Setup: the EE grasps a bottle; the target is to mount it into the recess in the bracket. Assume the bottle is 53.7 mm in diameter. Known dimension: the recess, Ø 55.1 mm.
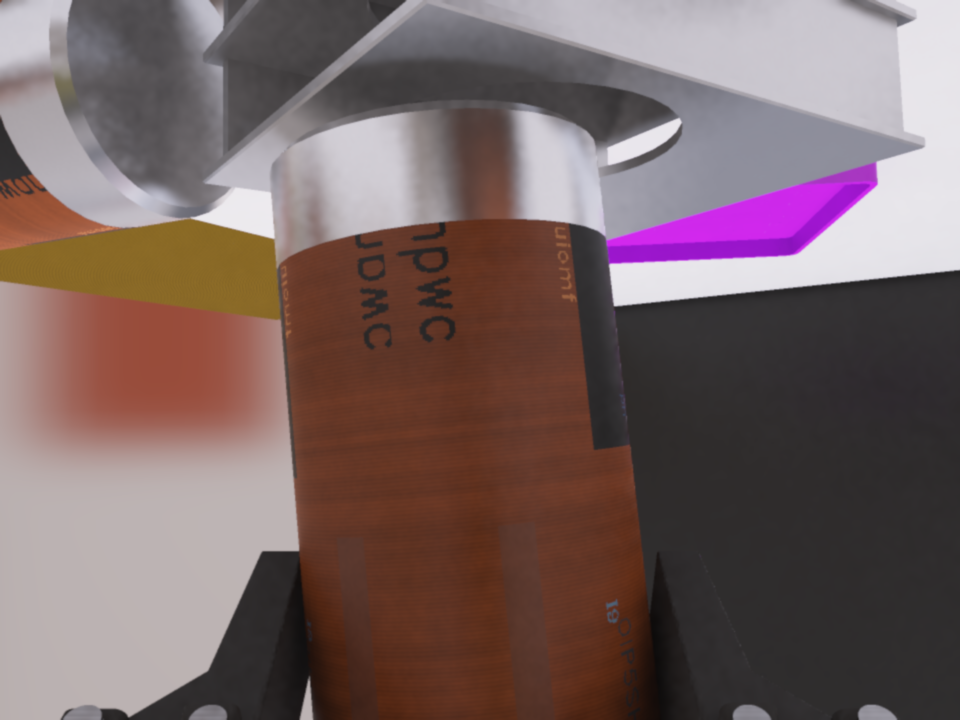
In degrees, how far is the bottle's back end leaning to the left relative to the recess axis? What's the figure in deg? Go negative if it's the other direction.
-4
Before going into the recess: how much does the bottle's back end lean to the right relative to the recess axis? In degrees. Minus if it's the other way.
4
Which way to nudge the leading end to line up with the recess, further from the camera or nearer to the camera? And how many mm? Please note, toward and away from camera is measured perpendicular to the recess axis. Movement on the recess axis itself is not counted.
Further, 10.1 mm
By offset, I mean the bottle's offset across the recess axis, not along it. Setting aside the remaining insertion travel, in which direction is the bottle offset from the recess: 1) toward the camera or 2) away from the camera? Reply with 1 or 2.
1
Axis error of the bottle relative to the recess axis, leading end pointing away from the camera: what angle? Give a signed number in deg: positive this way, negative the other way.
0
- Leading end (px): [433, 157]
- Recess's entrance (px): [524, 143]
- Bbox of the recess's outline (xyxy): [369, 82, 681, 186]
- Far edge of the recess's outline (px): [518, 186]
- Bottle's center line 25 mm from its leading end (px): [447, 305]
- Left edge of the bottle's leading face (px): [285, 172]
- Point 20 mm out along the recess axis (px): [527, 253]
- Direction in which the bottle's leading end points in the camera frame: [-0.10, -0.99, 0.09]
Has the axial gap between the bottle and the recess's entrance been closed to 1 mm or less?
No
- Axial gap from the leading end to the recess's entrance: 5.5 mm
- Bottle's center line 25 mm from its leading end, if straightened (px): [435, 306]
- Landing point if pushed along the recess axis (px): [432, 125]
